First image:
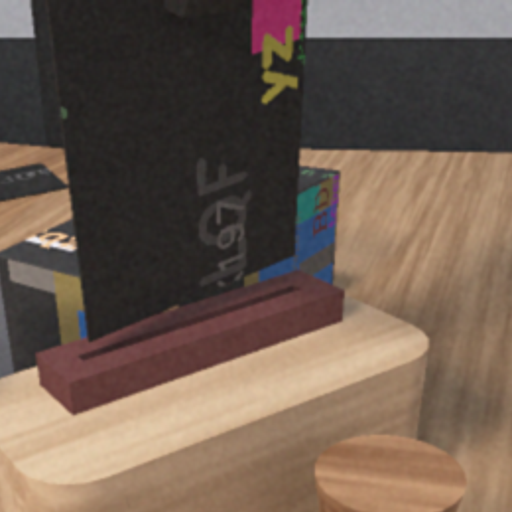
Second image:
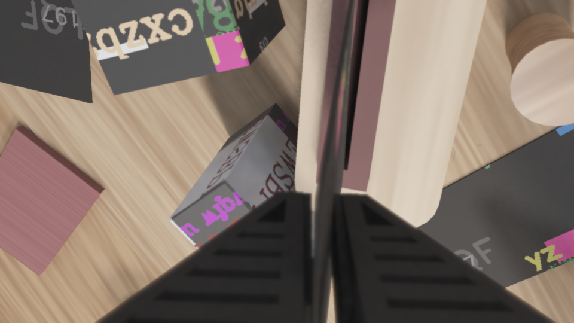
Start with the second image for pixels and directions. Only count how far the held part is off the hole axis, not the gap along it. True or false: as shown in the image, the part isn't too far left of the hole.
False
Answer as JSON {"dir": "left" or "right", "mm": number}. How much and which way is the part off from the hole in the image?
{"dir": "left", "mm": 1.3}
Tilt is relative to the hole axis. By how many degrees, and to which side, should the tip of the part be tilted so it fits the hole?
6° to the right
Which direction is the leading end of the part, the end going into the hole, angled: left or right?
left
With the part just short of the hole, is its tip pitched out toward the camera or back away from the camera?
Out toward the camera
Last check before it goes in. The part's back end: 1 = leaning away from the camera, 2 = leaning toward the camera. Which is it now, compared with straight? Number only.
1
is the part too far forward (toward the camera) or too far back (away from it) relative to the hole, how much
too far forward, 1.0 mm
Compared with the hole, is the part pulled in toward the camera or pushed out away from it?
Pulled in
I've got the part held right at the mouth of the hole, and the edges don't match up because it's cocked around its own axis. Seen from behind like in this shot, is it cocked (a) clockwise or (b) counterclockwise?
b
